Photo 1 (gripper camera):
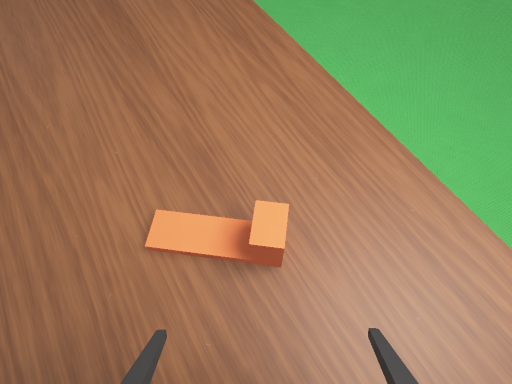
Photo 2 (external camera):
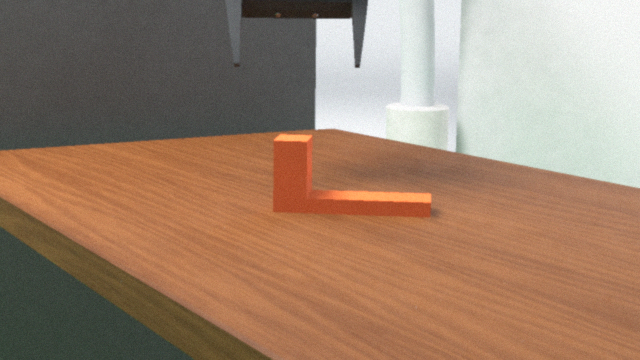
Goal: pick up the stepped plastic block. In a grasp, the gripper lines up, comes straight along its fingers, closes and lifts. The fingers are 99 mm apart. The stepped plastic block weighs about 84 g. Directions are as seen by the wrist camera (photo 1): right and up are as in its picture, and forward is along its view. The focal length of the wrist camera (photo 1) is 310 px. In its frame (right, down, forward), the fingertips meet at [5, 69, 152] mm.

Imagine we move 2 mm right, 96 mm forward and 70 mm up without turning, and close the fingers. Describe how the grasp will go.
The fingers miss it, and close on air.

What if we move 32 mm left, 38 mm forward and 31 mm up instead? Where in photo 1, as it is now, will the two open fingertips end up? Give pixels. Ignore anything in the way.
[132, 254] and [293, 252]

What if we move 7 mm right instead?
[179, 333] and [381, 331]

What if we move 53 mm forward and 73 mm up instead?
[189, 187] and [338, 185]

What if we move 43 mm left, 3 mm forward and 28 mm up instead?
[83, 274] and [279, 271]

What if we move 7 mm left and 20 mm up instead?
[152, 292] and [354, 290]

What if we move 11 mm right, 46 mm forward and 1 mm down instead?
[203, 302] and [358, 301]

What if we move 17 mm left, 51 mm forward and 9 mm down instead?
[162, 311] and [313, 309]
